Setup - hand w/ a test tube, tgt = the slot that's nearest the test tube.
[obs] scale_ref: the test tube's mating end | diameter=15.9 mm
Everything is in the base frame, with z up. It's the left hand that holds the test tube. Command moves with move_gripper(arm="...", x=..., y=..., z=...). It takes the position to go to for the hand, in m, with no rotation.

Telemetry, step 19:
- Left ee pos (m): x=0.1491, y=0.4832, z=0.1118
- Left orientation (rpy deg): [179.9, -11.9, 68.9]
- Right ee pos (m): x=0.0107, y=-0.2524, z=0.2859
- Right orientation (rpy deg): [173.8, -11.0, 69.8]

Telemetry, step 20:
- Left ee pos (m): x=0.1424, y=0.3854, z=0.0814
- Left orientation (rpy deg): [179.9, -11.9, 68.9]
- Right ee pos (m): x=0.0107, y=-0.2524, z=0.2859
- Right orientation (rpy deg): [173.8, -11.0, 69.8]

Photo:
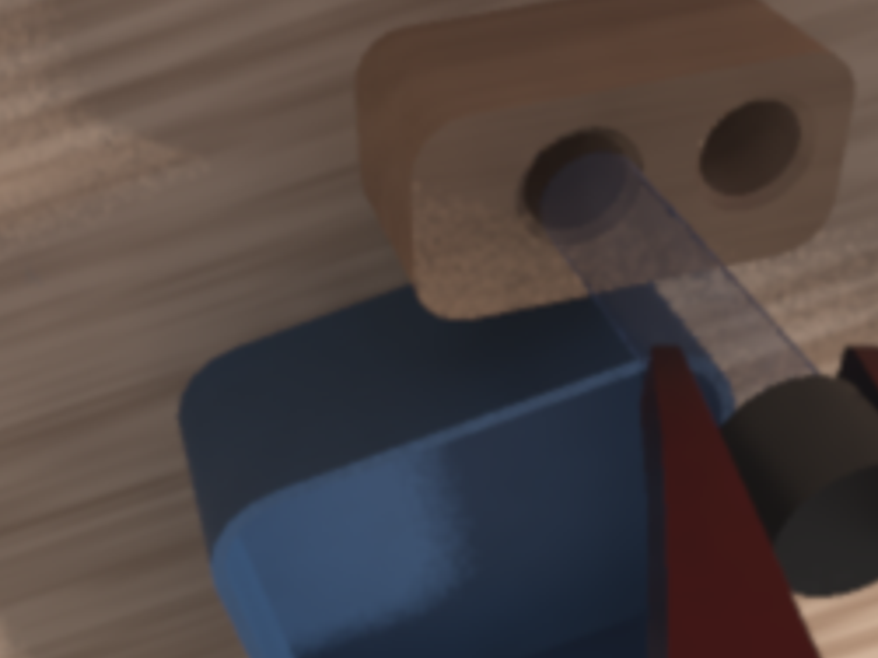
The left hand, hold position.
move_gripper(arm="left", x=0.1424, y=0.3854, z=0.0814)
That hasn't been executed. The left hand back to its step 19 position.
move_gripper(arm="left", x=0.1491, y=0.4832, z=0.1118)
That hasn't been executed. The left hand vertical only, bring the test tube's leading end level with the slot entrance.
move_gripper(arm="left", x=0.1424, y=0.3854, z=0.0781)
